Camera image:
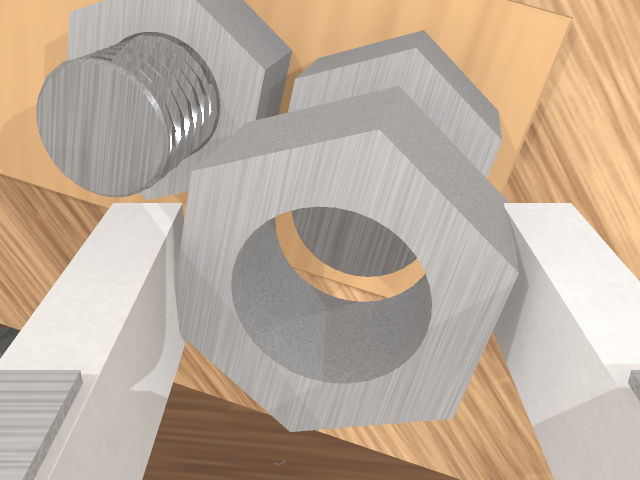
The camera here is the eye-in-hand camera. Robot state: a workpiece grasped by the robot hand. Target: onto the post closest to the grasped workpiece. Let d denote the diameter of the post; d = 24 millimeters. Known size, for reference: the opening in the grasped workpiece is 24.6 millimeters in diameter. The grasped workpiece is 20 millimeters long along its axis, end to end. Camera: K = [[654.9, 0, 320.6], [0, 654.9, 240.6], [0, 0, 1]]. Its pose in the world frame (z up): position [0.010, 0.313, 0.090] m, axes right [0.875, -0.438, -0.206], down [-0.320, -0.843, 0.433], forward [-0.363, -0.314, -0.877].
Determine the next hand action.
It's lined up and straight, so guide it straight on.
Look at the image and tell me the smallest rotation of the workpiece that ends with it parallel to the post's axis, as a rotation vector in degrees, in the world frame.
[0, 0, 0]
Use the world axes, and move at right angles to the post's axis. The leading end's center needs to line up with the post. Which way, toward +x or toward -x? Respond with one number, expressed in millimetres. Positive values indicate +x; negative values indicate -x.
-0.1
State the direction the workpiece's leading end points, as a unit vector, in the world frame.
[0.00, 0.00, -1.00]
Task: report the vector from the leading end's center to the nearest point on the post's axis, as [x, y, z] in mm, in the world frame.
[-0.1, -0.1, 0.0]
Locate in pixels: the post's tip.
[361, 214]
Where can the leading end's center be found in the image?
[355, 229]
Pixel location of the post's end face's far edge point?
[340, 270]
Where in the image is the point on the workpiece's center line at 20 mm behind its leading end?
[329, 299]
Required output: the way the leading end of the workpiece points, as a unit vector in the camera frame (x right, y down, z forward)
[0.21, -0.43, 0.88]
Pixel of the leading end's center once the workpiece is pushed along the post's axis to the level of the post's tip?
[362, 213]
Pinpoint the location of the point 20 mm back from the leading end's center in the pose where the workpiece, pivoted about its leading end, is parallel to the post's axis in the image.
[329, 299]
